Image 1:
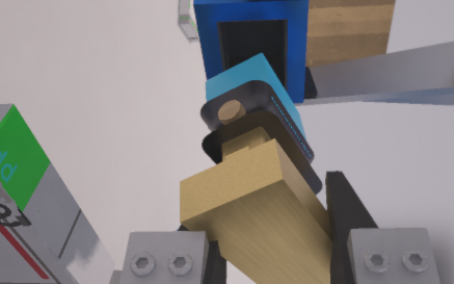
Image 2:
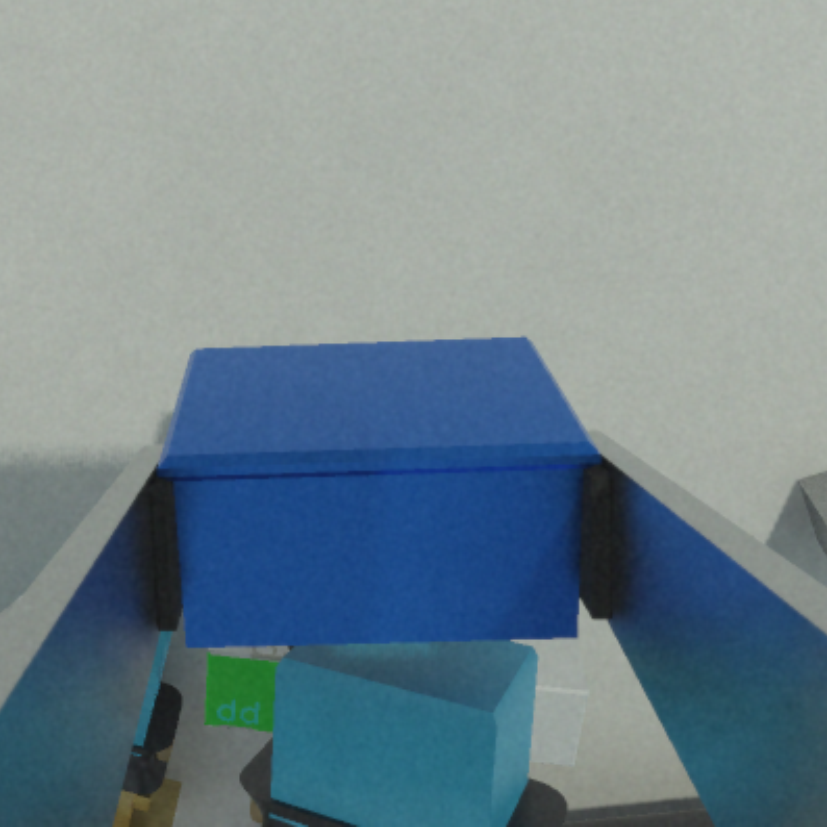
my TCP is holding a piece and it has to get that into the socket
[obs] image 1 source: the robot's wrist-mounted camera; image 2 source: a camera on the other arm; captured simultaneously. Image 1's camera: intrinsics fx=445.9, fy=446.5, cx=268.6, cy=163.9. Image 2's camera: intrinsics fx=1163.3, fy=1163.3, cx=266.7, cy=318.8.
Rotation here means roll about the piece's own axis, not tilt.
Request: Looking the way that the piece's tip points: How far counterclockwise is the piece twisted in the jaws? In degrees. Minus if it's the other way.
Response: 25
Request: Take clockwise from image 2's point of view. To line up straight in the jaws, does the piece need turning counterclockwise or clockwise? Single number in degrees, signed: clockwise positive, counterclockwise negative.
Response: -25
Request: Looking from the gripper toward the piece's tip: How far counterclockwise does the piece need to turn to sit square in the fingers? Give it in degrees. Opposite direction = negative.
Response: -25
